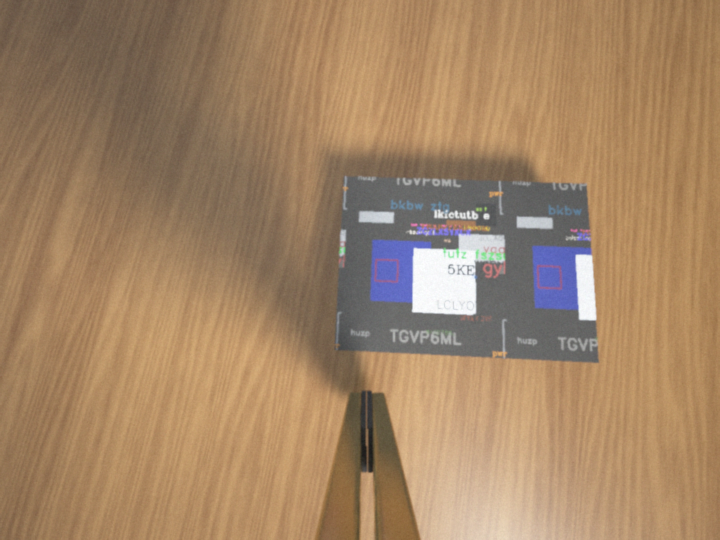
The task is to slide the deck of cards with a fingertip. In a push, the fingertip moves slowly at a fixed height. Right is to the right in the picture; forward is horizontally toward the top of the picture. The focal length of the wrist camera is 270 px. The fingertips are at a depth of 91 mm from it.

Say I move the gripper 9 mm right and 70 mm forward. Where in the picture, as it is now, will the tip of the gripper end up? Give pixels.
(390, 212)

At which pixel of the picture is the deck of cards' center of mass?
(456, 267)

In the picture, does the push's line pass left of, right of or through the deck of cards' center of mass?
Left of it

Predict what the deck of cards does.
It slides, and turns clockwise by about 50° (seen from above).

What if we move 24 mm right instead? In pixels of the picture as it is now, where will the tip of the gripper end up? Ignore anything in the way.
(439, 411)

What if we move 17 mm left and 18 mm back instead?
(314, 470)

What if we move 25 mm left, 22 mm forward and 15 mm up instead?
(280, 352)
